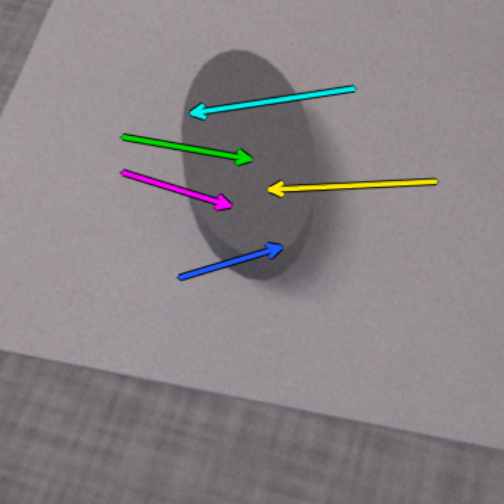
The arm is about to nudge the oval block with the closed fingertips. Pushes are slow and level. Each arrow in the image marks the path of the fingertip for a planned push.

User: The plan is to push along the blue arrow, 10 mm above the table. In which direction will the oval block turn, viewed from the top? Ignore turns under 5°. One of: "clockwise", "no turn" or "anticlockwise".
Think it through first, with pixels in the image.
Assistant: The push goes from (180, 277) to (280, 247).
In the image, it goes mostly right.
The center of mass is at (248, 159).
The push's line passes below the center of mass.
Pushing right, below the center of mass, turns it counterclockwise.
Answer: anticlockwise
